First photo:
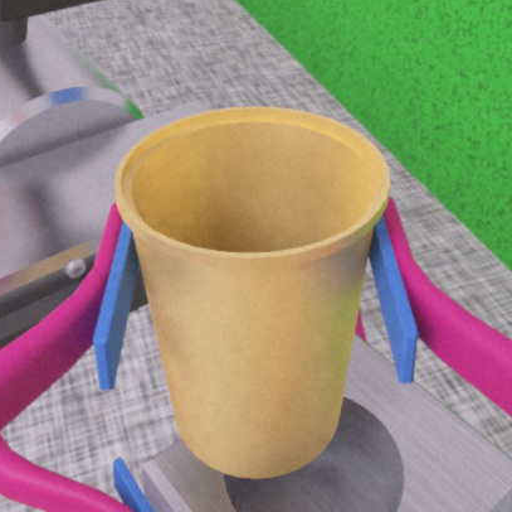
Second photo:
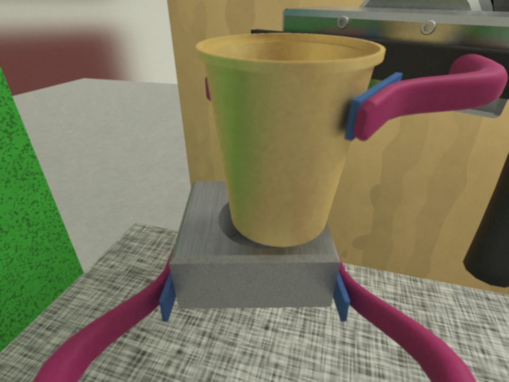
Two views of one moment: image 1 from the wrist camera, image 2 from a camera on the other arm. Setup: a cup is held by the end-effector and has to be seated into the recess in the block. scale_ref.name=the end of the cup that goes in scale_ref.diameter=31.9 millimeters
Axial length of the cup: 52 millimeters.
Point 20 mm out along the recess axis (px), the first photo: (314, 386)
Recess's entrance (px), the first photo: (312, 463)
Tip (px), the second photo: (278, 213)
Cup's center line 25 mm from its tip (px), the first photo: (254, 299)
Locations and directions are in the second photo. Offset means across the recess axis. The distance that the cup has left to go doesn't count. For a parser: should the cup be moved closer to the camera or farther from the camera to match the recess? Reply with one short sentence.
It should be moved farther from the camera.
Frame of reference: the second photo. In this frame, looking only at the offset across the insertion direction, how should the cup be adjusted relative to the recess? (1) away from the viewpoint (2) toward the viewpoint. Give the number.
1
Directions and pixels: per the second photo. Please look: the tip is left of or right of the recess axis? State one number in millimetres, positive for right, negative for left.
5.6
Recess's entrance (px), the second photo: (262, 217)
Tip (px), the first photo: (257, 401)
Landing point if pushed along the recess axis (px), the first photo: (257, 438)
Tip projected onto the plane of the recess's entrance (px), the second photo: (277, 235)
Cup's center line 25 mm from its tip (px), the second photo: (282, 146)
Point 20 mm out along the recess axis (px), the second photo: (263, 172)
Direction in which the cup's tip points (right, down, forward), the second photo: [0.00, 0.83, 0.55]
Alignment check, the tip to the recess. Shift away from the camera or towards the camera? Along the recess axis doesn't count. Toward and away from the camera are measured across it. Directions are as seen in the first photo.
Towards
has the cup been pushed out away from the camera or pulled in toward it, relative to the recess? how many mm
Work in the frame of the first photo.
pushed out away from the camera, 5.1 mm
